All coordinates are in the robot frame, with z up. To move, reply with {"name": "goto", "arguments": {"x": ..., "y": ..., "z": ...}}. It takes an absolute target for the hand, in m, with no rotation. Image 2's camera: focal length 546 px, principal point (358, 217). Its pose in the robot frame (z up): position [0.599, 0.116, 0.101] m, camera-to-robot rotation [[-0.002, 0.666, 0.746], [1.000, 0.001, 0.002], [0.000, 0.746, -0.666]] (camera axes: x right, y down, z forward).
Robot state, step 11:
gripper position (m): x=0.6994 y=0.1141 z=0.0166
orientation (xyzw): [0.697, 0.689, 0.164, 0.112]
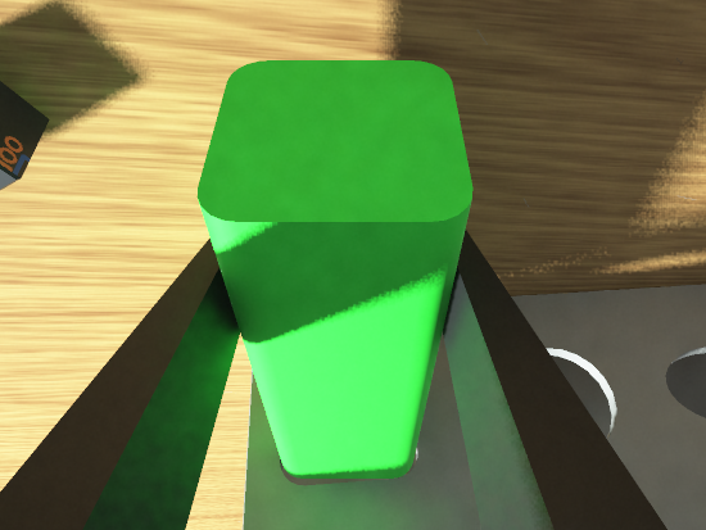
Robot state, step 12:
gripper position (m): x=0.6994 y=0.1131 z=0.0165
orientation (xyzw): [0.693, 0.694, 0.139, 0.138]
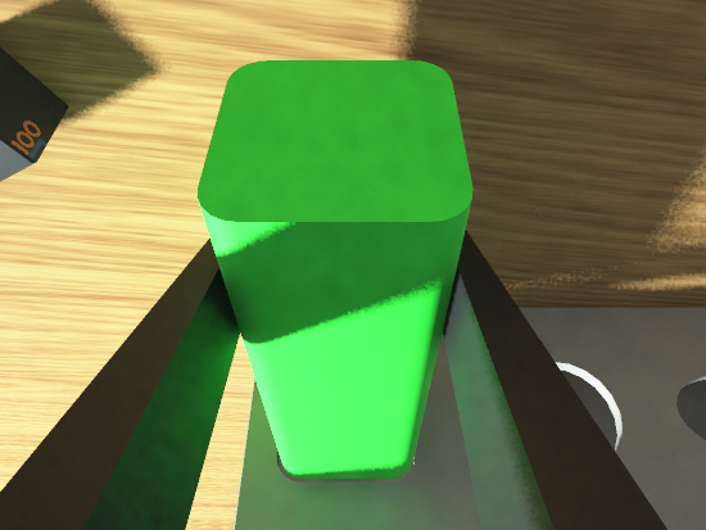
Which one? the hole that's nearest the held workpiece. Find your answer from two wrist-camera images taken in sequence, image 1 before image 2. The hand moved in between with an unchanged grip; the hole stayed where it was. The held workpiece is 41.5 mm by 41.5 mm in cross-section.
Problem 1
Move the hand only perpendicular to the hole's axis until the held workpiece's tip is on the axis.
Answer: {"name": "goto", "arguments": {"x": 0.6994, "y": 0.1126, "z": 0.0165}}
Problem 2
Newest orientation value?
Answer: [0.693, 0.694, 0.139, 0.138]
